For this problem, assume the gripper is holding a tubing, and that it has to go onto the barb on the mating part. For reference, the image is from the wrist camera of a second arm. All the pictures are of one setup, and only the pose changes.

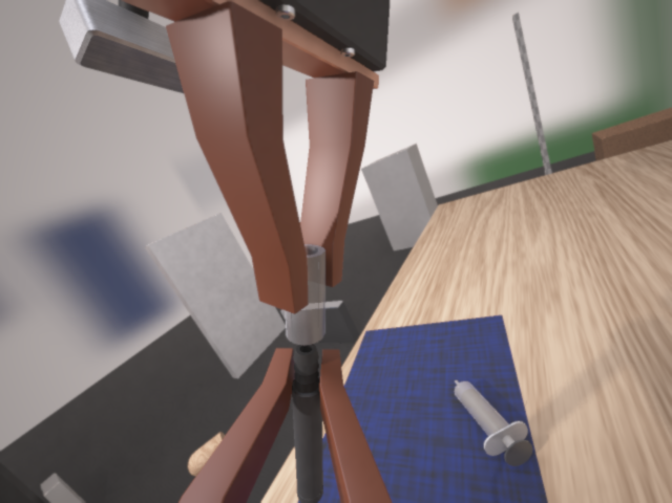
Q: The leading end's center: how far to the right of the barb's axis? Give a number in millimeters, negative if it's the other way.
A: 0.0
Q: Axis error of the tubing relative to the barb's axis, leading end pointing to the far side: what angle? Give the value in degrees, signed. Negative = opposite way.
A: 0
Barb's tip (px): (306,348)
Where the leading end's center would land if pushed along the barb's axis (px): (306,348)

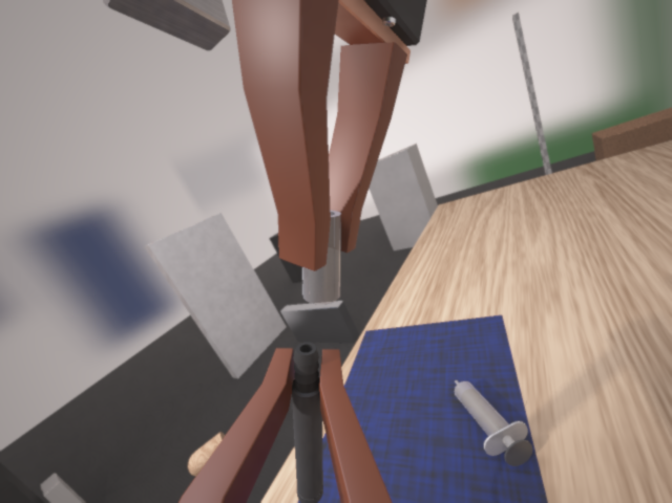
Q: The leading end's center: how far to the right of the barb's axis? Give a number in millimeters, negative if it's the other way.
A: 7.9
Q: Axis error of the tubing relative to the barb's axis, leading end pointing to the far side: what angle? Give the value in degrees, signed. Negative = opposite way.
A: 0
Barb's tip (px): (306,348)
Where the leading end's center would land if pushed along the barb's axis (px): (321,333)

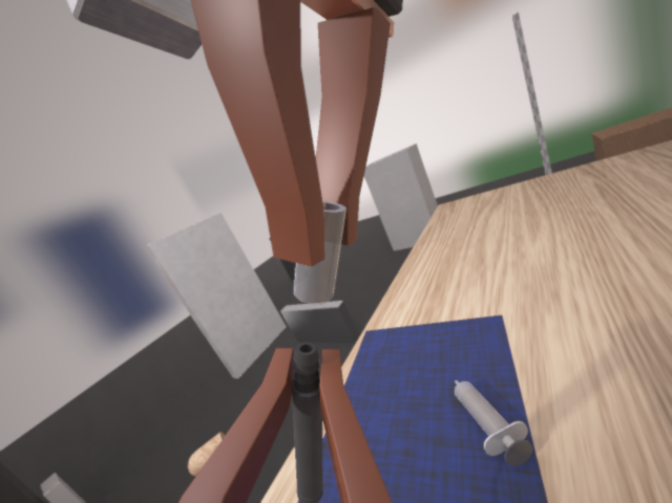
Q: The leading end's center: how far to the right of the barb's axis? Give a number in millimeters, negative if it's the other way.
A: 4.0
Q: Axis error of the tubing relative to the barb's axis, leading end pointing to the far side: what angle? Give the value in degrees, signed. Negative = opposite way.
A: 4
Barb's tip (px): (306,348)
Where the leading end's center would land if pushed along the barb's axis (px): (314,344)

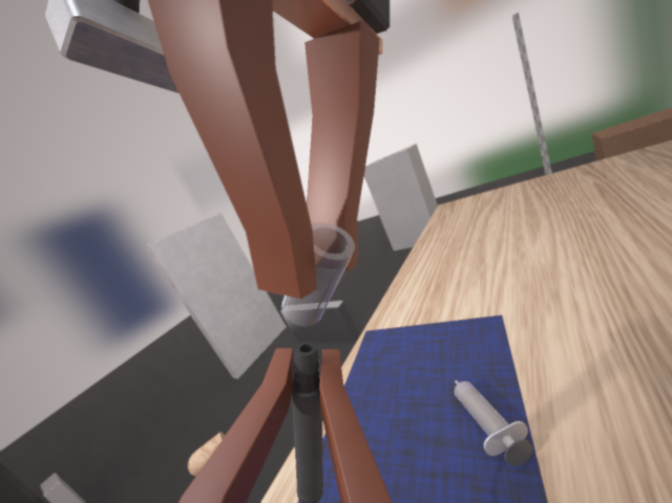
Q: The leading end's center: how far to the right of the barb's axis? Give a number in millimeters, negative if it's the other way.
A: -1.0
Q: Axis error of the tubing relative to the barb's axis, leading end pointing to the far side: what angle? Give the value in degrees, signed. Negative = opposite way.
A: 26
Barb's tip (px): (306,348)
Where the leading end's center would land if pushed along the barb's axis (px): (304,354)

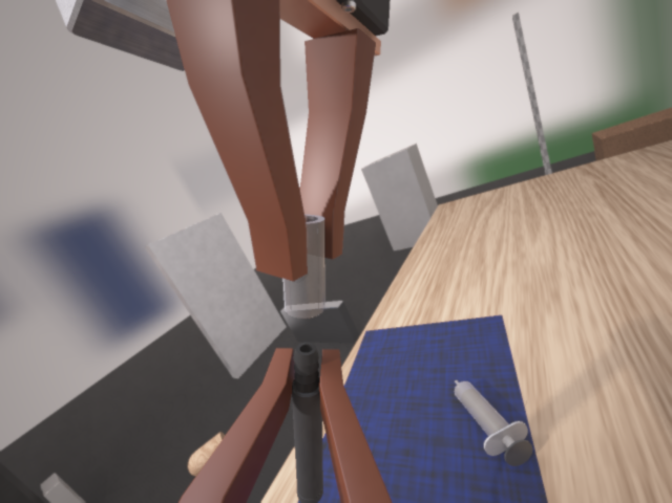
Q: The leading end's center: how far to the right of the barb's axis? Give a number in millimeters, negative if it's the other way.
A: 0.0
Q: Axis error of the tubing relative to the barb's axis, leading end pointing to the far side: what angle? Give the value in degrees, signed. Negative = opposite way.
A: 0
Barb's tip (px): (306,348)
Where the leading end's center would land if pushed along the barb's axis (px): (306,348)

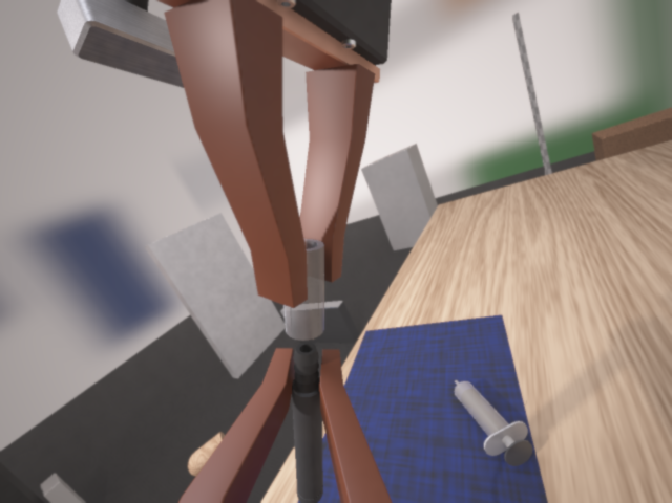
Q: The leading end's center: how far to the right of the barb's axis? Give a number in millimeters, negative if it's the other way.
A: -0.1
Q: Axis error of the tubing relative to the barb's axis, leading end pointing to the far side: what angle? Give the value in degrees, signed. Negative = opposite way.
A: 0
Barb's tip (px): (306,348)
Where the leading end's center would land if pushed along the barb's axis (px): (305,348)

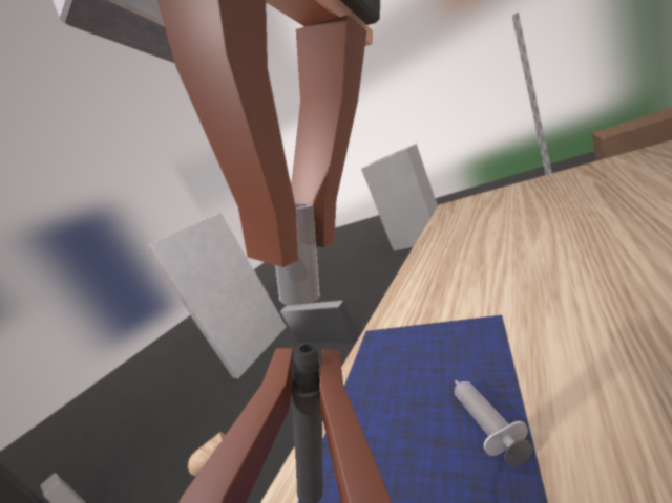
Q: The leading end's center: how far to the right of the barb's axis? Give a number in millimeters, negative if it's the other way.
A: -2.1
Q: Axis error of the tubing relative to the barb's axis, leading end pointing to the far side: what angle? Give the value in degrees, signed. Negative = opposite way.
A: -2
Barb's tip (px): (306,348)
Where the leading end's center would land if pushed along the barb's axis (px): (301,346)

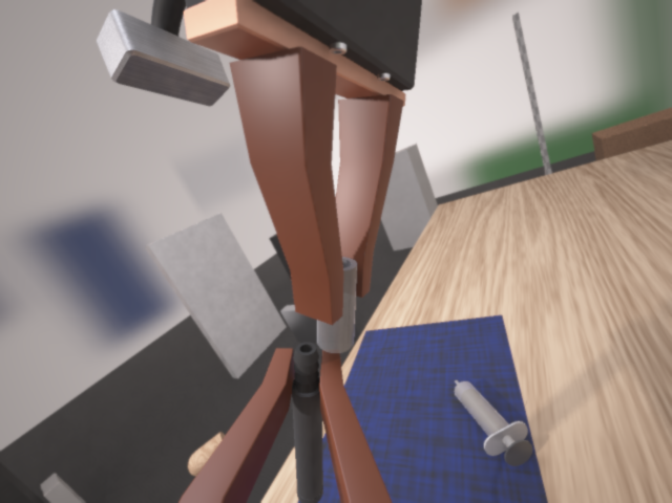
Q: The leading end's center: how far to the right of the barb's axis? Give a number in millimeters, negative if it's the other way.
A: 14.2
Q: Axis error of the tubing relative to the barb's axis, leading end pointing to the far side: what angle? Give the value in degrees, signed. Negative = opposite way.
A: 0
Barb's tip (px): (306,348)
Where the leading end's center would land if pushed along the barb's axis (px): (335,344)
